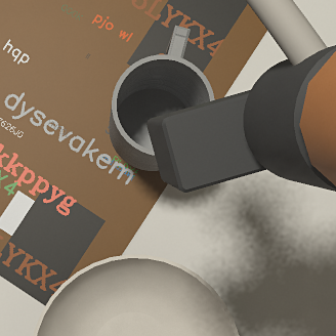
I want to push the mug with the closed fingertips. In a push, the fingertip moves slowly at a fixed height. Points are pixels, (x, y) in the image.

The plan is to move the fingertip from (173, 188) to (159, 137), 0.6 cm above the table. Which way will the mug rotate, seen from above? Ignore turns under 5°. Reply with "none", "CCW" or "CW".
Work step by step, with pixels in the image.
In the image, it goes mostly up.
The center of mass is at (158, 111). Projected to the push's height, it's at (154, 119).
The push's line passes through the center of mass.
Pushing up, through the center of mass, slides it with almost no turn.
Answer: none
